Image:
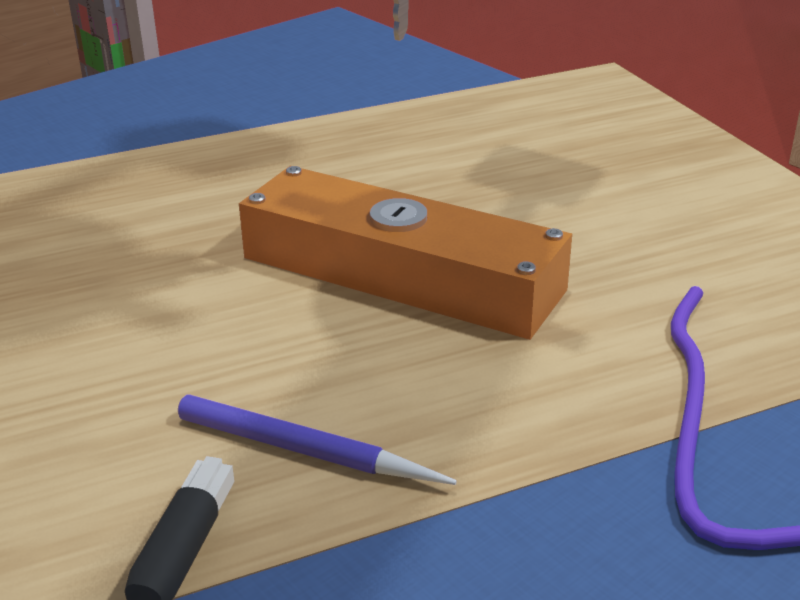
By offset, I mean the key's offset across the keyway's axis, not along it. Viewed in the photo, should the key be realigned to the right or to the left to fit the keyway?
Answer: Left
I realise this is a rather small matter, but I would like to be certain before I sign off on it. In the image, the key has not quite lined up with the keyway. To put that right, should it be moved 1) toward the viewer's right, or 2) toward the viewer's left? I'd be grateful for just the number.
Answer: 2
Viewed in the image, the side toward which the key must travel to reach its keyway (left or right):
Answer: Left
